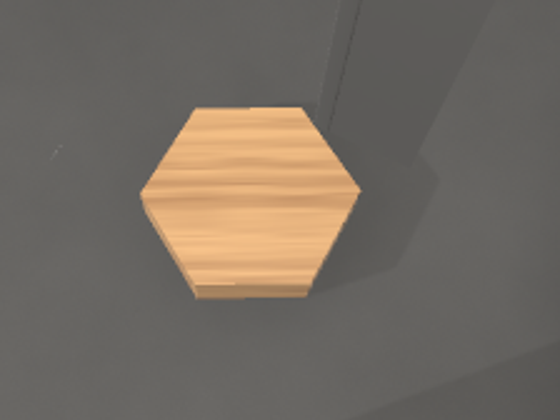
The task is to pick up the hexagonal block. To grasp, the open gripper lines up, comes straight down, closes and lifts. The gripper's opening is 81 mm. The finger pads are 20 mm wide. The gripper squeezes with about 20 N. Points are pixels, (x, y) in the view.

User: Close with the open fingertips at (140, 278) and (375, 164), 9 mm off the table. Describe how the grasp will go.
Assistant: It's held firmly, and lifts cleanly.
